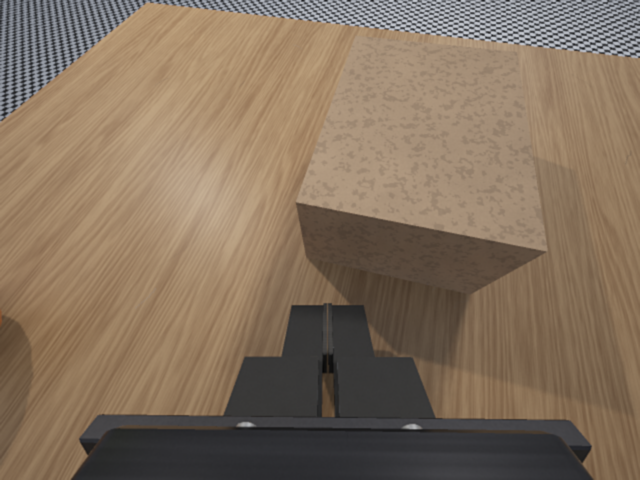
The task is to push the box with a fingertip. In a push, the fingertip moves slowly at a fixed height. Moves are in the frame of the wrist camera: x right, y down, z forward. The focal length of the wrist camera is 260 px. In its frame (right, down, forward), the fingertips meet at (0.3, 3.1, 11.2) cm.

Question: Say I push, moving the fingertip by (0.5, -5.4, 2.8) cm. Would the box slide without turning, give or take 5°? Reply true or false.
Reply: false

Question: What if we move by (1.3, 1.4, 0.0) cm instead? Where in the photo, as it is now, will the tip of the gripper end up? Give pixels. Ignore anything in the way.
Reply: (358, 343)

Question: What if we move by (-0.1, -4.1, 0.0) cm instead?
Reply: (324, 216)

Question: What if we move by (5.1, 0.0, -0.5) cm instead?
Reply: (451, 314)

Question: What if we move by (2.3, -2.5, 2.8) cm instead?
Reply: (369, 250)

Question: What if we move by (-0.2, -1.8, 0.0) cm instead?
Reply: (323, 269)
